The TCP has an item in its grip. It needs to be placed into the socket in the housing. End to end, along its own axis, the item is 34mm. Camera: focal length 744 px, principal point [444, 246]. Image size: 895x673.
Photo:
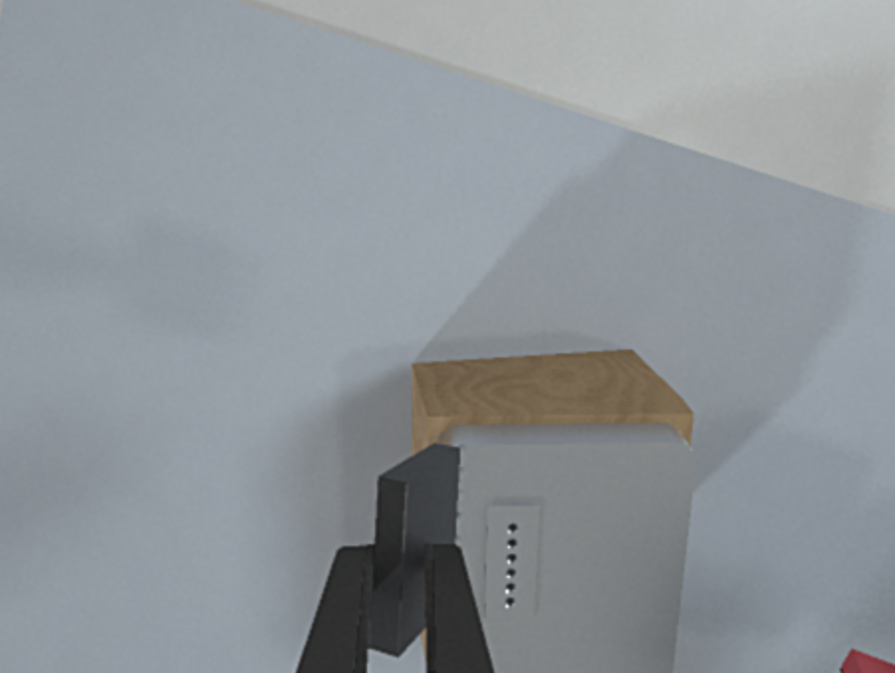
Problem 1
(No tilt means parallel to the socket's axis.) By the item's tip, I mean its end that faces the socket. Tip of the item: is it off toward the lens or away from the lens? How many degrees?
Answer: Away from the lens, 19°
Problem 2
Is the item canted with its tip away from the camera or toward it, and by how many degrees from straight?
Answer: Tip away from the camera, 19°
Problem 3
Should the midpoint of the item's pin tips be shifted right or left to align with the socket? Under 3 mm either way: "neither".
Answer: right
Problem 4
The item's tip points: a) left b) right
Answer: b
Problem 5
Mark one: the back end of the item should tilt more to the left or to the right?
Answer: right
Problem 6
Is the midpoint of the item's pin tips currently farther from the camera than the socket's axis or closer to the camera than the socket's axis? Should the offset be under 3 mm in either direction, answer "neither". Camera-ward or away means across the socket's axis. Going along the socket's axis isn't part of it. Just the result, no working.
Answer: closer
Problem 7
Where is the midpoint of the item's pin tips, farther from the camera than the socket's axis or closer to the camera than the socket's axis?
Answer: closer
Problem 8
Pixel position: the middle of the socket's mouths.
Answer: [511, 565]
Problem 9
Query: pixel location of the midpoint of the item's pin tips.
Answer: [459, 505]
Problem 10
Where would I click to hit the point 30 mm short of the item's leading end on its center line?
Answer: [397, 558]
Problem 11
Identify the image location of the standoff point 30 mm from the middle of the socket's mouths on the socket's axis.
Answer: [525, 646]
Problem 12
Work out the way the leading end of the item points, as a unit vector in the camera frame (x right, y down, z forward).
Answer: [0.40, 0.00, 0.92]
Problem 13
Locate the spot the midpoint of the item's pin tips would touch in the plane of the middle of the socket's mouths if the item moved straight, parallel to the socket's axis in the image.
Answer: [451, 415]
